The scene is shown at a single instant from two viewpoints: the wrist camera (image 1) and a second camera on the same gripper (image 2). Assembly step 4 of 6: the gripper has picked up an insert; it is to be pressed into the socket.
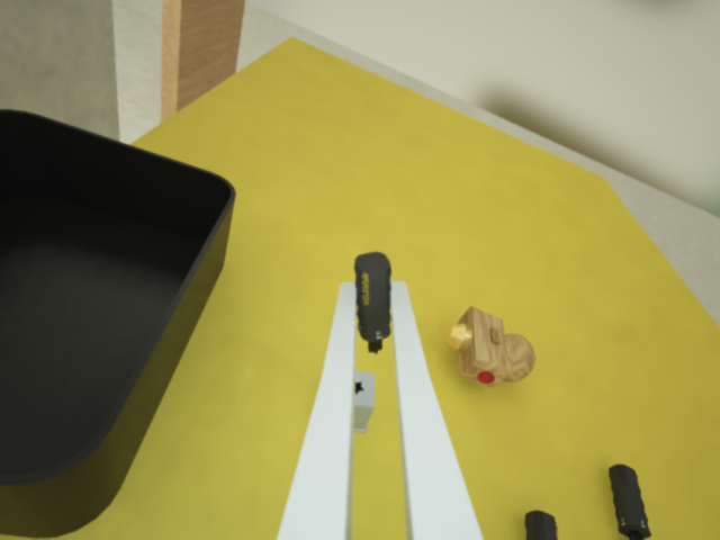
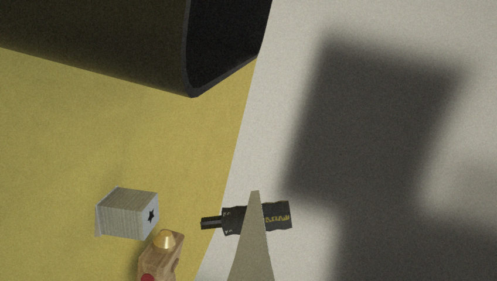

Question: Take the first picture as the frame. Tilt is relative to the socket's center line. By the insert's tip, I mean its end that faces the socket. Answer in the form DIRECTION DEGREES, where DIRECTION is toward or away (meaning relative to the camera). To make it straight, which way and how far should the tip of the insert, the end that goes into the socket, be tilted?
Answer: away 3
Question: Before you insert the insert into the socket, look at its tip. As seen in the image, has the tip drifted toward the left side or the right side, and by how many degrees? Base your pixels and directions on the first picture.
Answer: The right side, 14 degrees
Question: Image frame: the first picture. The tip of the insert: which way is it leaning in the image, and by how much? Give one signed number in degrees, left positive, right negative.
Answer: -14°
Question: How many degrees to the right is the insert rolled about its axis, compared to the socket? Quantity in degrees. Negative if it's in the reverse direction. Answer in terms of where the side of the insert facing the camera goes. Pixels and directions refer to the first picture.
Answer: 17
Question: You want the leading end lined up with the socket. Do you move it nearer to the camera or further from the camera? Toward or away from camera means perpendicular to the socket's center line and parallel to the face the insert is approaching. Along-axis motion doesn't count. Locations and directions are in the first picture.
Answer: Nearer
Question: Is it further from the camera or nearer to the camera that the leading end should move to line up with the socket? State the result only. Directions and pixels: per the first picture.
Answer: Nearer
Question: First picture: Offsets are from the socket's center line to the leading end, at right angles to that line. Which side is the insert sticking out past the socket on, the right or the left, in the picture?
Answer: right
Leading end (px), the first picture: (374, 349)
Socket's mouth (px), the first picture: (356, 387)
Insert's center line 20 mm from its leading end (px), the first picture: (373, 316)
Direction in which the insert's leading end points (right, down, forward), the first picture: [0.03, 0.81, 0.59]
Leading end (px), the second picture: (201, 224)
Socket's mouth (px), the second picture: (151, 216)
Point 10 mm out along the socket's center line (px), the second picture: (168, 218)
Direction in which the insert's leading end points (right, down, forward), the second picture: [-0.99, 0.14, 0.09]
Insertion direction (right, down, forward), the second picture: [-0.99, -0.11, 0.12]
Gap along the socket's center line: 27.0 mm
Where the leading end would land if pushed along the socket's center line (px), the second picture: (154, 217)
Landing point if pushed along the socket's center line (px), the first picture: (363, 381)
